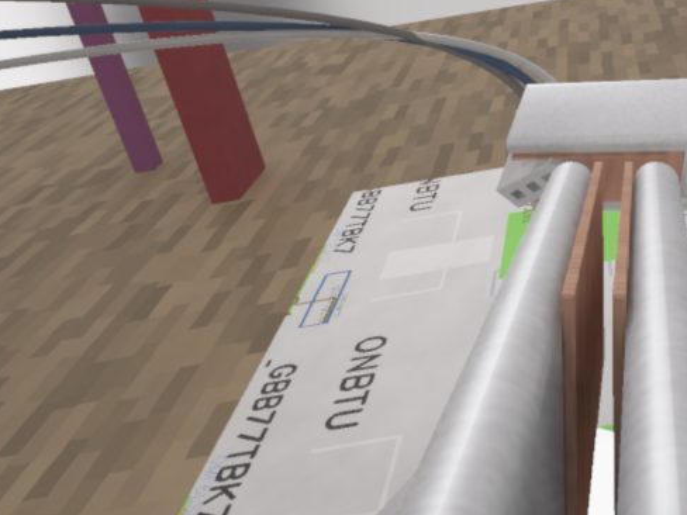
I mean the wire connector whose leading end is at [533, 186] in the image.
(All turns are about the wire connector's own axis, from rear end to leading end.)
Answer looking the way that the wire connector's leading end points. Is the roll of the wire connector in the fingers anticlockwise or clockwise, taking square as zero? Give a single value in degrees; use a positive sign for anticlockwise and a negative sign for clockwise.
-30.7

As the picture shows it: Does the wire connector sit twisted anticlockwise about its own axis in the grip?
yes

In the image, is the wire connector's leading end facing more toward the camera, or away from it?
toward

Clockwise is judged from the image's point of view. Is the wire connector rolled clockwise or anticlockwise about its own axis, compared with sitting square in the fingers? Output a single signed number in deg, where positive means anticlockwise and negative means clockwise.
30.7
